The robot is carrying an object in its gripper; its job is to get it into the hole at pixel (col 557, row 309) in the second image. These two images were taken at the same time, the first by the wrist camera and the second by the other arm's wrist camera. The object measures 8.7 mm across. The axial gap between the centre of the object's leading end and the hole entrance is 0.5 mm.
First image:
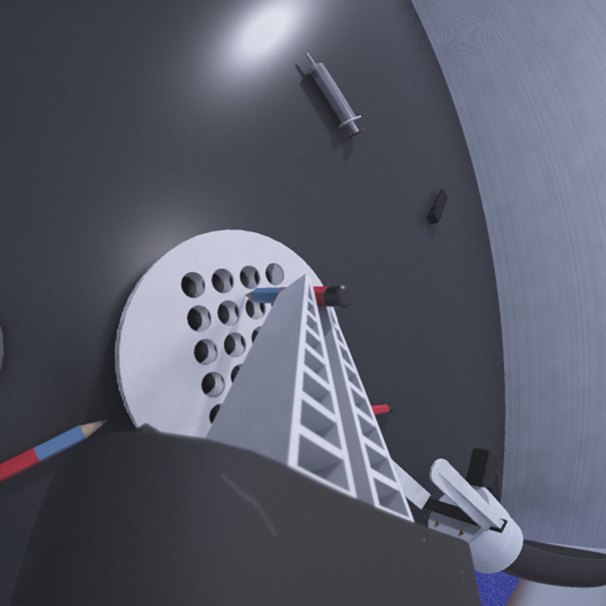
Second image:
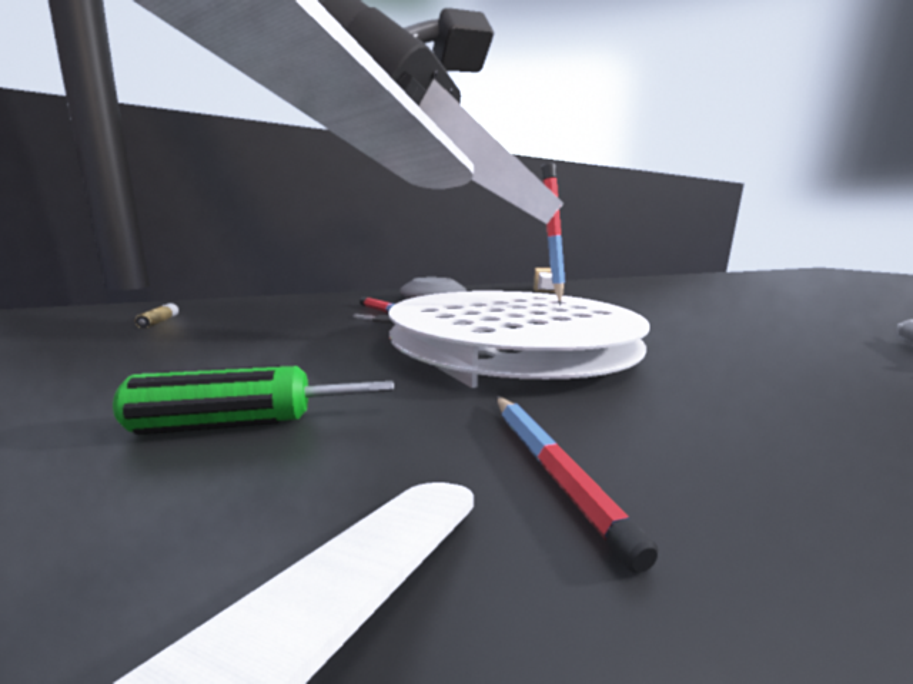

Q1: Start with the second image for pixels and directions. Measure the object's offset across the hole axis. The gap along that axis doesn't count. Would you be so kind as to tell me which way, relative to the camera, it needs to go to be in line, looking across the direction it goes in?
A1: Toward the camera

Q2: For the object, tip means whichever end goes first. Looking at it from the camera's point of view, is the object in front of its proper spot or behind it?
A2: behind

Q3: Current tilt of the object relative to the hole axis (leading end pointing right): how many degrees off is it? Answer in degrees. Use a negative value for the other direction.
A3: +10

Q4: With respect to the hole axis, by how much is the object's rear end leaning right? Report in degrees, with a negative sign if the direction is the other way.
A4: -10

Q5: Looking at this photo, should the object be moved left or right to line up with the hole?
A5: It should be moved left.
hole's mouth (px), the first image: (255, 307)
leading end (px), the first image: (245, 295)
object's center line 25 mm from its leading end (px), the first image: (264, 295)
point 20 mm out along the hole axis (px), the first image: (273, 304)
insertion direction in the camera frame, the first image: [-0.63, 0.11, 0.77]
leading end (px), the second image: (560, 306)
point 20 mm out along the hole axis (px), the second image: (560, 279)
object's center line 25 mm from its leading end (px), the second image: (557, 270)
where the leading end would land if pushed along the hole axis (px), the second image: (560, 306)
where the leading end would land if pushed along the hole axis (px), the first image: (245, 295)

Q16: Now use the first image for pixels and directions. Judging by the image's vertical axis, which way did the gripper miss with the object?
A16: Up

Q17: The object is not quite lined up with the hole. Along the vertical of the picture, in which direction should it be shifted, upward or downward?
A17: Downward
